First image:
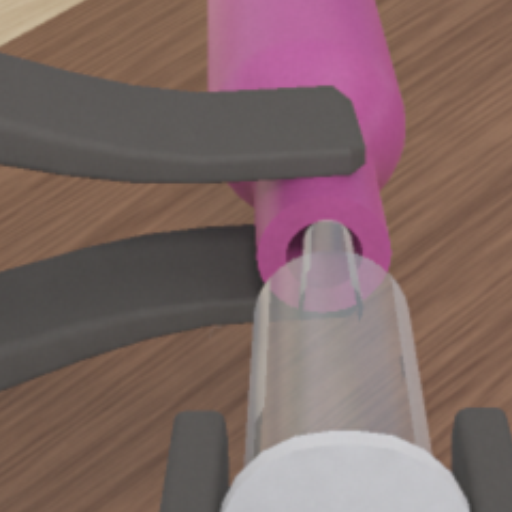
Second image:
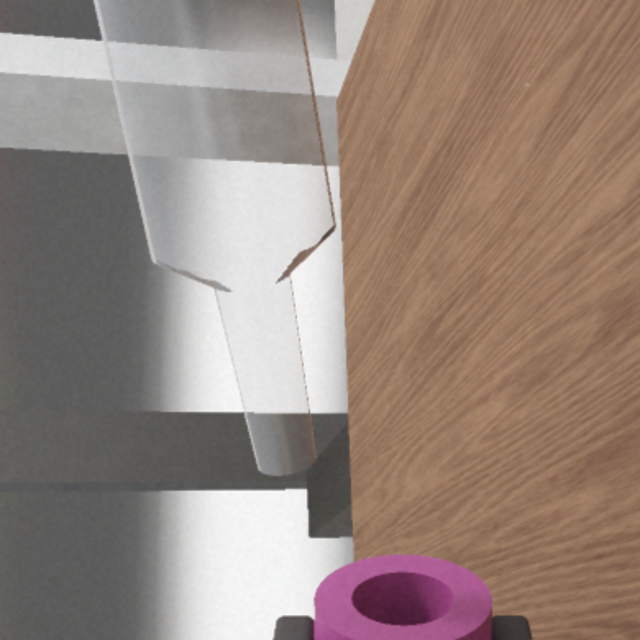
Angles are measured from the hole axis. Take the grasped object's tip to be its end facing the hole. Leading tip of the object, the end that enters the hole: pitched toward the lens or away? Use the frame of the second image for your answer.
Away
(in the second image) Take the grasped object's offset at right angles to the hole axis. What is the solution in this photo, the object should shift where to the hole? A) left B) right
B
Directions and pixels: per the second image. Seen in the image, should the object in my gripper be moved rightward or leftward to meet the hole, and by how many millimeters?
Rightward, 9.1 mm
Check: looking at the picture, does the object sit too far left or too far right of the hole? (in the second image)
Too far left
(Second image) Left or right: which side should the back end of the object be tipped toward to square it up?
Right
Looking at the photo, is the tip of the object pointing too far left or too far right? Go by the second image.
It's pointing too far right.
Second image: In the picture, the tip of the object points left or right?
right
